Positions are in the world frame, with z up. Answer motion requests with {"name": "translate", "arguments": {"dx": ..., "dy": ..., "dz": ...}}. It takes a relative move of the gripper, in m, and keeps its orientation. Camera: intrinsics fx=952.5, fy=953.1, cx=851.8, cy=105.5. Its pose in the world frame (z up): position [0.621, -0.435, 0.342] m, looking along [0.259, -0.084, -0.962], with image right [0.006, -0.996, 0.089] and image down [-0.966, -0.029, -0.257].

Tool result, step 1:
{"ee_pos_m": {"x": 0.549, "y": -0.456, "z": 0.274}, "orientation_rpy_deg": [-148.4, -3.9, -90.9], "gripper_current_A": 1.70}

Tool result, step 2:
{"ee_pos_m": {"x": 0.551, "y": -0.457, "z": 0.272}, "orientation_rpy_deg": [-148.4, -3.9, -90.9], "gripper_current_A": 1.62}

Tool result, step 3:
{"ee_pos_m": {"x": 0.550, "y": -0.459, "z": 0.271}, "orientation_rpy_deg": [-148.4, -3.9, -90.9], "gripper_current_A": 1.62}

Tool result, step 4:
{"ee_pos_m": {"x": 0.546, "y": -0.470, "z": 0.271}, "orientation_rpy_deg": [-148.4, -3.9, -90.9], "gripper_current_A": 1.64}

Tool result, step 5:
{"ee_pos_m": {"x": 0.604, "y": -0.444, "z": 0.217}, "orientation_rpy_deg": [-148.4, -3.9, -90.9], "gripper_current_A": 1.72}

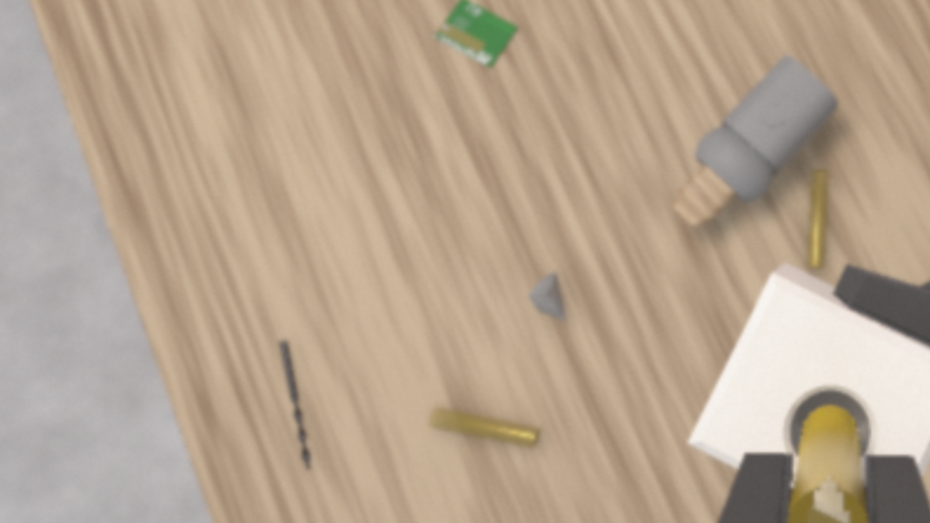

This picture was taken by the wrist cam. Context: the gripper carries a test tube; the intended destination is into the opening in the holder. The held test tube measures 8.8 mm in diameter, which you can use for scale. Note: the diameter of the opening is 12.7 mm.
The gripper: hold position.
{"name": "translate", "arguments": {"dx": 0.000, "dy": 0.000, "dz": 0.000}}

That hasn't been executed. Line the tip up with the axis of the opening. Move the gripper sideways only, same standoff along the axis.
{"name": "translate", "arguments": {"dx": 0.000, "dy": 0.000, "dz": 0.000}}

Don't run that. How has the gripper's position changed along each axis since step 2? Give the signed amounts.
{"x": 0.053, "y": 0.013, "z": -0.055}

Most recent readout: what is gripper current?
1.72 A
